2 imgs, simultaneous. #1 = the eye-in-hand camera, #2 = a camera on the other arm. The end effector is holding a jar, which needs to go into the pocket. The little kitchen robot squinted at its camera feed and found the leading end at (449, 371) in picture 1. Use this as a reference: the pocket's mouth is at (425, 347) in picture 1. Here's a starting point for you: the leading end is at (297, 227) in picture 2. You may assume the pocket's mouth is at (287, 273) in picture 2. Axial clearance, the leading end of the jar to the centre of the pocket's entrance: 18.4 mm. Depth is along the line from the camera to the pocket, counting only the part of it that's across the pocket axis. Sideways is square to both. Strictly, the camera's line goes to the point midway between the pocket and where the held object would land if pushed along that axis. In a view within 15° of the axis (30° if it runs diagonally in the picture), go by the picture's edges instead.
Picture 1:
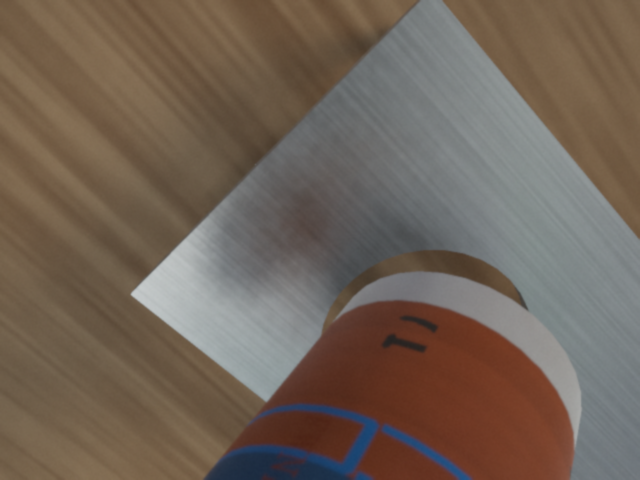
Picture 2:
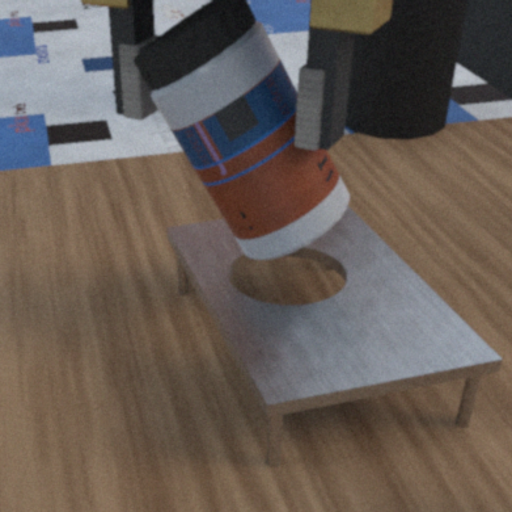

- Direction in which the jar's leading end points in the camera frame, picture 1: [0.48, -0.45, 0.75]
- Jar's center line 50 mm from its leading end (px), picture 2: (237, 118)
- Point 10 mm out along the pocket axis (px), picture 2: (288, 252)
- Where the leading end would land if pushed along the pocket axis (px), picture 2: (295, 267)
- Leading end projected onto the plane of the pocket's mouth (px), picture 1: (430, 323)
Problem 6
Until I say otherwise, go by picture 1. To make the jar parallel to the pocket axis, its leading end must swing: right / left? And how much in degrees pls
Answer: Left, 30.6°
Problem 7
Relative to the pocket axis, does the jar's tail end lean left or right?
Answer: Left
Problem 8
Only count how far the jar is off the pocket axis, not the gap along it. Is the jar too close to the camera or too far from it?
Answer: Too close
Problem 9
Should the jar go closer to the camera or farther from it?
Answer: Farther
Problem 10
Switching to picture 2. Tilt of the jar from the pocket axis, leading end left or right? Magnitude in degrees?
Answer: Right, 30.6°
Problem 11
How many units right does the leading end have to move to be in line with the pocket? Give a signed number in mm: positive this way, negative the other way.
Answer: -3
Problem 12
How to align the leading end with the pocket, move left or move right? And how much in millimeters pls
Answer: Left, 3 mm
